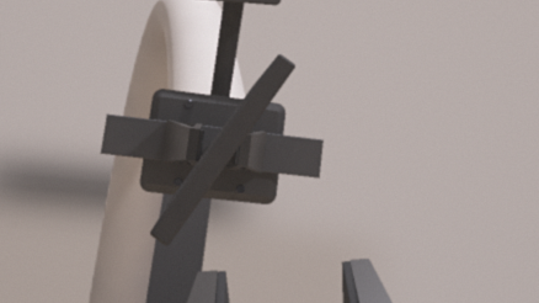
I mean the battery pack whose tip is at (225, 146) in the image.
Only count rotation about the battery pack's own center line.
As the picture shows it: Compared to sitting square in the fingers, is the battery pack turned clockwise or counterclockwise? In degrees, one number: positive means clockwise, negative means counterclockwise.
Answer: 29
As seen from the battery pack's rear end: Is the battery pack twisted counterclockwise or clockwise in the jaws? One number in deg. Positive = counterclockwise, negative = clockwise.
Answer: 29
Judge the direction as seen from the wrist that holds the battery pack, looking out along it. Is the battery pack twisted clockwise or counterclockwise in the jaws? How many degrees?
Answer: Counterclockwise, 29°
